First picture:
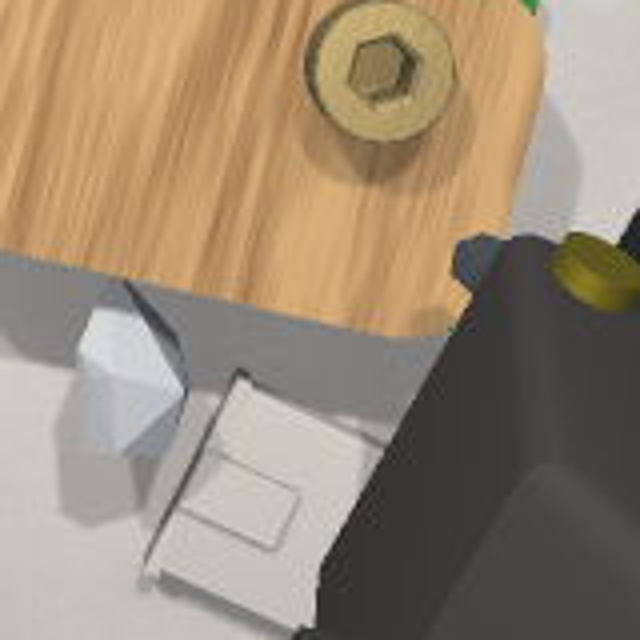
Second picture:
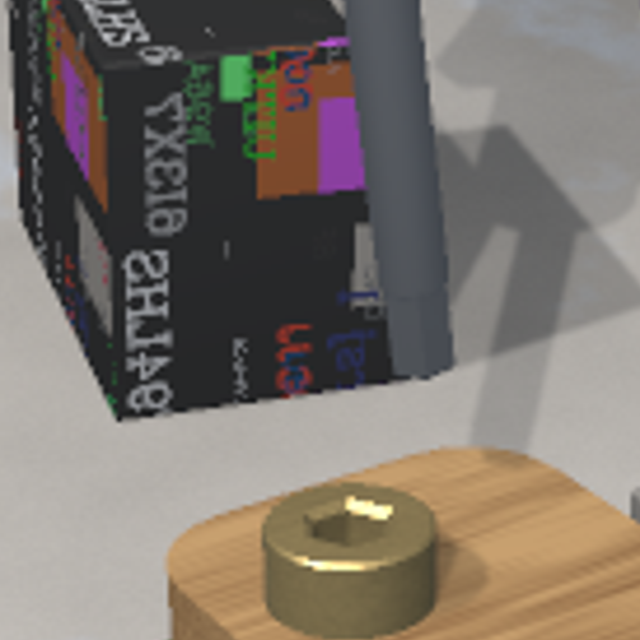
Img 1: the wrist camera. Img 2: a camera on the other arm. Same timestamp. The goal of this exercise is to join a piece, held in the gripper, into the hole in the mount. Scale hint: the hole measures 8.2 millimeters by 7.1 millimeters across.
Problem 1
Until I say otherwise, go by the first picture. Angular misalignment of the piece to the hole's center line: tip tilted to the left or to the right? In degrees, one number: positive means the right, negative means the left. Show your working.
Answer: Tip at (476, 262)
10 mm back along its center line: (502, 274)
If it were straight, that would be at (498, 283)
The difference has a component of 3.6 px to the right
At about 8.7 px/mm, that's 3.6 / 8.7 = 0.4 mm
Its back end leans asin(0.4 / 10) = 2° that way, so its tip points to the left
=> -2
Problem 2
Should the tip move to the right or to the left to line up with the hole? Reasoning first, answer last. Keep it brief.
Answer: Tip at (476, 262), hole at (385, 73)
Gap along the axis ≈ 5.9 mm
Pushed straight in, it lands at (464, 251)
Its miss has a component of 79.8 px to the right
Scale that way ≈ 8.16 px/mm
Offset = 79.8 / 8.16 = 9.8 mm
=> left
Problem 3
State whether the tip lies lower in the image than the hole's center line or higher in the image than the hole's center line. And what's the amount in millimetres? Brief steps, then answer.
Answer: Tip at (476, 262), hole at (385, 73)
Gap along the axis ≈ 5.9 mm
Pushed straight in, it lands at (464, 251)
Its miss has a component of 180.2 px toward the bottom of the picture
Scale that way ≈ 8.26 px/mm
Offset = 180.2 / 8.26 = 21.8 mm
=> lower, 21.8 mm
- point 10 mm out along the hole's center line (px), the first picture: (402, 84)
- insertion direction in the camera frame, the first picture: [-0.15, -0.05, 0.99]
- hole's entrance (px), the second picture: (349, 522)
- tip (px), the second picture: (423, 365)
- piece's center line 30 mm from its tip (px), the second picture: (392, 95)
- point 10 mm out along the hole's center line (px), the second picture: (347, 432)
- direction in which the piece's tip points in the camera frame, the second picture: [0.12, 0.80, 0.59]
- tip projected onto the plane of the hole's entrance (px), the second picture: (423, 417)
